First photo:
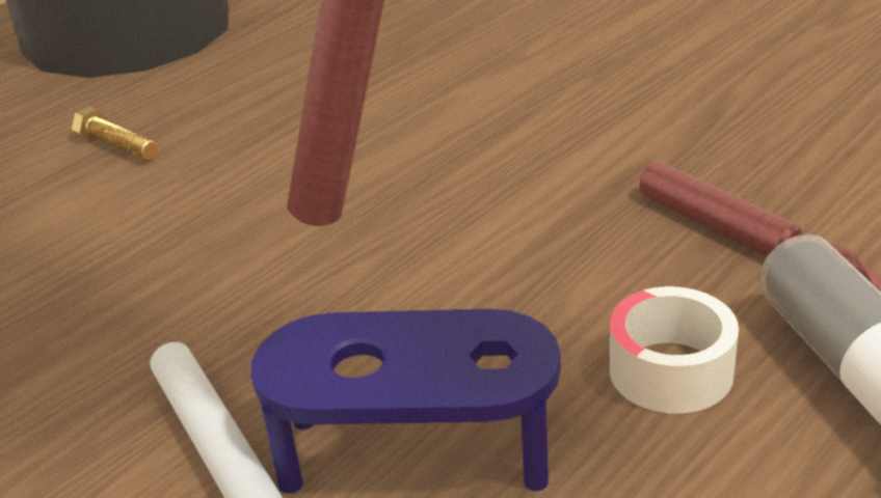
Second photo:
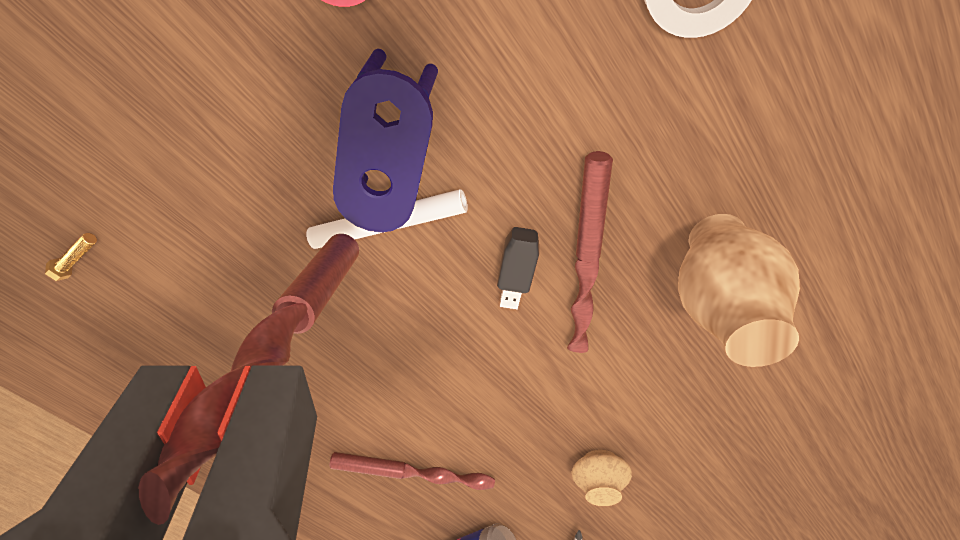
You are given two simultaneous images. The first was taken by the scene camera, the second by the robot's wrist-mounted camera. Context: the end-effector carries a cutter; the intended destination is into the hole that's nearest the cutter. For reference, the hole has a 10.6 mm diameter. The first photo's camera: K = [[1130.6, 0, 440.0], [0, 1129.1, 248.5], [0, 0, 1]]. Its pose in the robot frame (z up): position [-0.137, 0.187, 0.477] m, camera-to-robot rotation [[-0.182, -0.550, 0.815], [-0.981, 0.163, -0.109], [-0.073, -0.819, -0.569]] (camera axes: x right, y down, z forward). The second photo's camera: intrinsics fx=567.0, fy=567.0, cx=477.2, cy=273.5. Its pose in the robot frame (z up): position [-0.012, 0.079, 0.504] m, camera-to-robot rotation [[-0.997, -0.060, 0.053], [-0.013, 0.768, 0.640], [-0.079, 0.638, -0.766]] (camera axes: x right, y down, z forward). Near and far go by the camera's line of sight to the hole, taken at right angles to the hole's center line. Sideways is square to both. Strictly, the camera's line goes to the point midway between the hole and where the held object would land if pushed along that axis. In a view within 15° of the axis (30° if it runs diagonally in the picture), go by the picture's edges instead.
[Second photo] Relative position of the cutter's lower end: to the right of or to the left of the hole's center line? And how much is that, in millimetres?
left, 1.4 mm
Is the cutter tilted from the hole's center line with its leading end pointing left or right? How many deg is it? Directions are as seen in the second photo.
right, 6°
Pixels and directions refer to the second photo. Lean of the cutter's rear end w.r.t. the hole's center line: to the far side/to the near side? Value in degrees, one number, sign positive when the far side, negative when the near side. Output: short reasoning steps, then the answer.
If it were straight, the cutter would be seen about 41° from end-on
It's seen about 26° from end-on
Its rear end leans 41 - 26 = 15° to the near side, so its leading end points to the far side
Answer: -15
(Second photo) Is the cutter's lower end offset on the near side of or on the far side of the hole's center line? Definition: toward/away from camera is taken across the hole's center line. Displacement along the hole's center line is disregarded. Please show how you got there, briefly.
The second photo: leading end at (343, 247), hole at (375, 184)
The first photo: leading end at (313, 213), hole at (356, 357)
Let g be the gap along the axis, d the offset away from the second photo's camera, and s the offset to the right in the second photo
s ≈ -1.4 mm
In the second photo it looks 22.2 mm out along the axis: 0.56 g + 0.83 d + 0.01 s = 22.2
In the first photo it looks -3.9 mm across the axis (right is positive): -0.92 d - 0.4 s = -3.9
Solving: g = 32.5 mm, d = 4.8 mm
Answer: far side
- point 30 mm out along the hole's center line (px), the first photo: (337, 231)
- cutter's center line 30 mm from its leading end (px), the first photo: (340, 65)
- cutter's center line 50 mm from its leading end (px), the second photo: (286, 324)
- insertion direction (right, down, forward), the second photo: [0.08, -0.64, 0.77]
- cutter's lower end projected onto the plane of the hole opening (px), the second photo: (367, 192)
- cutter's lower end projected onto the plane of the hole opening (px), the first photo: (336, 350)
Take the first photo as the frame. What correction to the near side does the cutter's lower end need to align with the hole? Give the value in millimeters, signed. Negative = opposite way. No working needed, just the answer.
3.3
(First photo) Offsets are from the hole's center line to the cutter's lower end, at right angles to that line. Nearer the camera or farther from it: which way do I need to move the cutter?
Nearer the camera.
